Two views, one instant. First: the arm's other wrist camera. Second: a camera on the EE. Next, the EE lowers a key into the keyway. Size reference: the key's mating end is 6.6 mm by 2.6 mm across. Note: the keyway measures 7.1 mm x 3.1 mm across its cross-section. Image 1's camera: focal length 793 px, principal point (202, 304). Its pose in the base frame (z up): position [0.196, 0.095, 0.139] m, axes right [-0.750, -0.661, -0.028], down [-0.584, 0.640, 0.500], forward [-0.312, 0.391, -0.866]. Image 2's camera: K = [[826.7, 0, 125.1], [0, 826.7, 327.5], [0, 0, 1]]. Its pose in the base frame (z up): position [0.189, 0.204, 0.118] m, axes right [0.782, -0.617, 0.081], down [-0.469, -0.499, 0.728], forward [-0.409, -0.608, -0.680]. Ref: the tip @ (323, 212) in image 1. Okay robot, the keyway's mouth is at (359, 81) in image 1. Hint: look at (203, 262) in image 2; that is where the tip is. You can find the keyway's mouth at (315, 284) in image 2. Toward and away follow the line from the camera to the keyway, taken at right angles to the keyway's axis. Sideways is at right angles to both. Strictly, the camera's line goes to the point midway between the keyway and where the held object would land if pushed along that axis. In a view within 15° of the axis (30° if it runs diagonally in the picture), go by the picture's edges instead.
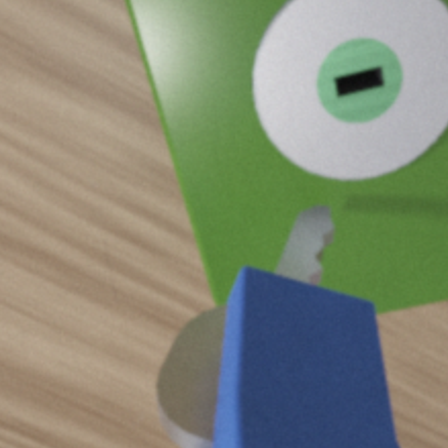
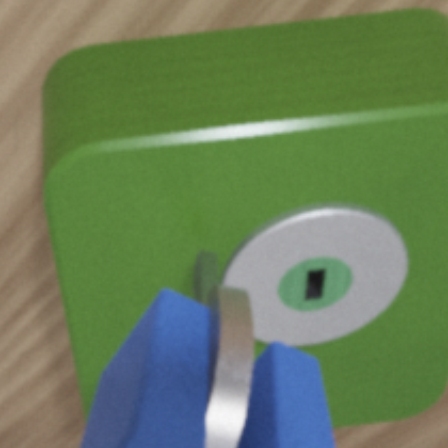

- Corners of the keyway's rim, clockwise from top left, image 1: (333, 77), (381, 65), (384, 85), (337, 97)
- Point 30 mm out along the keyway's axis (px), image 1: (396, 148)
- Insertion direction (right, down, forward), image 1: [0.03, -0.50, 0.87]
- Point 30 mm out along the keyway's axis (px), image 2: (365, 431)
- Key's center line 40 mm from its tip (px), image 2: (210, 405)
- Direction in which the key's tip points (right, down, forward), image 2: [0.06, -0.48, 0.87]
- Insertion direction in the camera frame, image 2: [-0.08, -0.73, 0.68]
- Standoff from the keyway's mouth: 1.1 mm
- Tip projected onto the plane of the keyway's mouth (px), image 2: (202, 257)
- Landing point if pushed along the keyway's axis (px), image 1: (322, 209)

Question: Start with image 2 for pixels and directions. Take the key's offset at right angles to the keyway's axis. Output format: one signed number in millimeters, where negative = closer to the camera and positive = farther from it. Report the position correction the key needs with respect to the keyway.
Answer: 13.1

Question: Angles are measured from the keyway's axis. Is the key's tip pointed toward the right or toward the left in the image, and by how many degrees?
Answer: Toward the right, 2°

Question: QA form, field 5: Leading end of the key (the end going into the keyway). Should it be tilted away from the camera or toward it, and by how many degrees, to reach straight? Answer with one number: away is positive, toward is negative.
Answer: -20°

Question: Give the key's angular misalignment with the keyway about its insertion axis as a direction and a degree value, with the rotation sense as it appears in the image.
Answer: clockwise 15 deg

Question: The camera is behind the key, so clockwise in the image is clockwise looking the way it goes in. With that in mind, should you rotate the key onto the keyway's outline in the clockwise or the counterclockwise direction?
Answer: Rotate it in the counterclockwise direction.

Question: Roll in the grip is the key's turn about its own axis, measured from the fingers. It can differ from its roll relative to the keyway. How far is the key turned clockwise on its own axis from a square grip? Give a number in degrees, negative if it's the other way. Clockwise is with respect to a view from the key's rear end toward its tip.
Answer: -17
